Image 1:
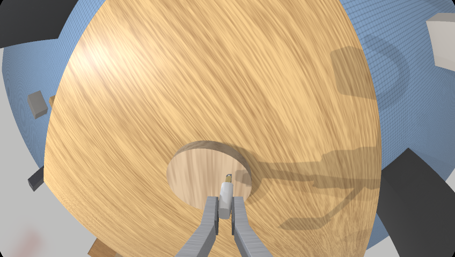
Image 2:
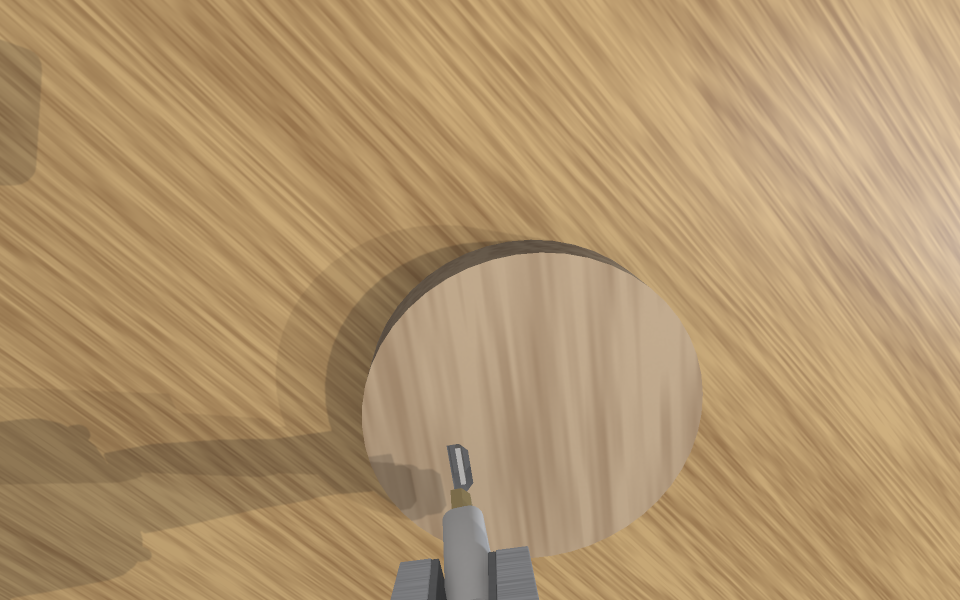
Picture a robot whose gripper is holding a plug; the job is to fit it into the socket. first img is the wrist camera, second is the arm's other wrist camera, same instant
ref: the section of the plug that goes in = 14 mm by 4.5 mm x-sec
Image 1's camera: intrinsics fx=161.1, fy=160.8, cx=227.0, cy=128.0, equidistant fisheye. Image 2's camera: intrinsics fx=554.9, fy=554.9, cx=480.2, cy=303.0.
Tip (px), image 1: [228, 181]
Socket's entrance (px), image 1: [228, 179]
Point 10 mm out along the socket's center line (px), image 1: [227, 187]
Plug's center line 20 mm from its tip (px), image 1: [226, 198]
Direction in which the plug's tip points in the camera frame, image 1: [0.10, -0.43, 0.90]
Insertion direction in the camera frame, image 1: [0.08, -0.41, 0.91]
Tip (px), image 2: [464, 511]
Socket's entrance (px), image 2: [460, 468]
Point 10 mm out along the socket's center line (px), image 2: [462, 492]
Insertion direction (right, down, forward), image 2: [-0.07, -0.31, 0.95]
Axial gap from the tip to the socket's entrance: 9 mm
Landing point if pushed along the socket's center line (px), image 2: [463, 488]
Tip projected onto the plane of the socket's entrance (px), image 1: [229, 174]
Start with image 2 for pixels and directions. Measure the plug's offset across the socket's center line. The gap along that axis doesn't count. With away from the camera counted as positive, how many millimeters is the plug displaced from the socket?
6 mm
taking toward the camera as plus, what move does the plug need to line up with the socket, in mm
+6 mm
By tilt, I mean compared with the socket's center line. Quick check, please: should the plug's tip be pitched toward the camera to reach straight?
Yes
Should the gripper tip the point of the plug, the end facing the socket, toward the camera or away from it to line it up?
Toward the camera
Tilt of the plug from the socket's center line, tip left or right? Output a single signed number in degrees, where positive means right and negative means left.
-1
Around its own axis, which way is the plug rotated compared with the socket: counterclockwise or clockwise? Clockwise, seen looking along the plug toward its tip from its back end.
Counterclockwise
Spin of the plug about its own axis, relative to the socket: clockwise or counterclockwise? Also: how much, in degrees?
2° counterclockwise
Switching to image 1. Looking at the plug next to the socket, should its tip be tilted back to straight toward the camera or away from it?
Its tip should be tilted back away from the camera.
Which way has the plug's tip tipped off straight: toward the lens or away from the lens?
Toward the lens, by 2°.
